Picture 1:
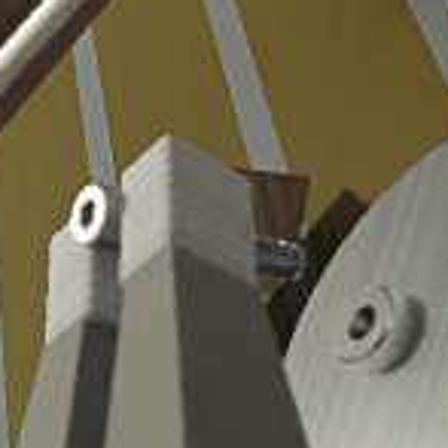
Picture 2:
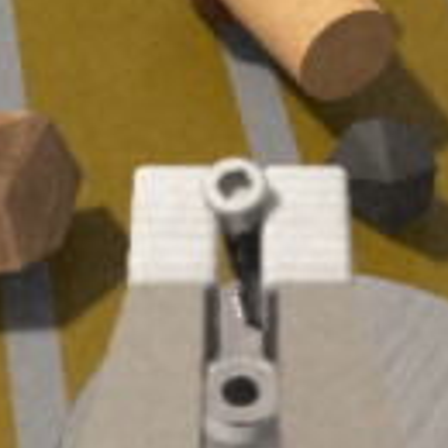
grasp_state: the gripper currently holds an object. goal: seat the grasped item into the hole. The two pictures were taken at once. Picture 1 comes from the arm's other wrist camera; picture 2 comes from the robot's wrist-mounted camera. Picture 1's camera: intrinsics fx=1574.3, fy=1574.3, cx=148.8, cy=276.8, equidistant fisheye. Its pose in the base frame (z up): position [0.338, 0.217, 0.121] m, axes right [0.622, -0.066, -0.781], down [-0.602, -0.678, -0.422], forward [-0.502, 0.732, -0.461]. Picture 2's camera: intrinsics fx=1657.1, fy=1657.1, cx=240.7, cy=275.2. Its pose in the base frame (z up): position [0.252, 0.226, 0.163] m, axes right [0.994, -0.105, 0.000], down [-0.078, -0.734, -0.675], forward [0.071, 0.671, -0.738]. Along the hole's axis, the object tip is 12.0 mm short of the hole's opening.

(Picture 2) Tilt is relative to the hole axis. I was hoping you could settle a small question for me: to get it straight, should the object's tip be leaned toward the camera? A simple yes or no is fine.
Yes
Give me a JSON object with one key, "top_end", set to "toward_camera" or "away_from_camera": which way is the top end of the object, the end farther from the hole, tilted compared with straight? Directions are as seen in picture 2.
{"top_end": "toward_camera"}
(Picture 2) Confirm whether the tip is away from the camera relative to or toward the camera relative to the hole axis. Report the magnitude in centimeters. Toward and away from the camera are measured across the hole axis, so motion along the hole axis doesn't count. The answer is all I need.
0.1 cm away
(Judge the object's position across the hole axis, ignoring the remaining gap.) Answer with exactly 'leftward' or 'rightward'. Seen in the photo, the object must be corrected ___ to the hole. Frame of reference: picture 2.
leftward
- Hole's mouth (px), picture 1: (362, 322)
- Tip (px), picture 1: (293, 263)
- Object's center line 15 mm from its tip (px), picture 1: (179, 236)
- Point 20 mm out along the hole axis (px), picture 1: (224, 243)
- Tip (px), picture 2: (259, 314)
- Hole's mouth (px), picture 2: (240, 391)
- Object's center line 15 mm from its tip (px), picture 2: (245, 244)
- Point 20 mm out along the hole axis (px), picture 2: (240, 265)
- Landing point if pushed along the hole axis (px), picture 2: (258, 387)
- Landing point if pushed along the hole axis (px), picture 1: (374, 310)
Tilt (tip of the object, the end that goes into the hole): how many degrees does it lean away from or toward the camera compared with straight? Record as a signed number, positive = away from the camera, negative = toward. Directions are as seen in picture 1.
8°
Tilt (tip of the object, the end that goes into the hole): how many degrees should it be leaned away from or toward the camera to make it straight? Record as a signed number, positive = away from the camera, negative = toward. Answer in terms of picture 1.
-8°
